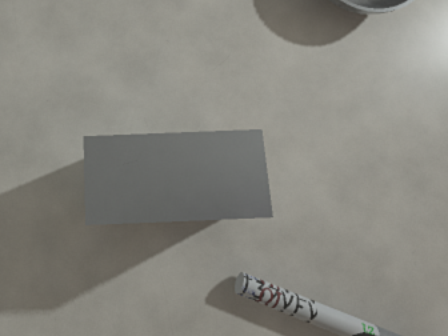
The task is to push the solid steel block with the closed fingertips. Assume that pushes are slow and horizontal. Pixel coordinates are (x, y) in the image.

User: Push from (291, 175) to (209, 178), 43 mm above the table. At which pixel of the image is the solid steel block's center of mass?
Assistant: (166, 181)

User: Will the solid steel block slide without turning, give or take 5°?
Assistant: Yes.
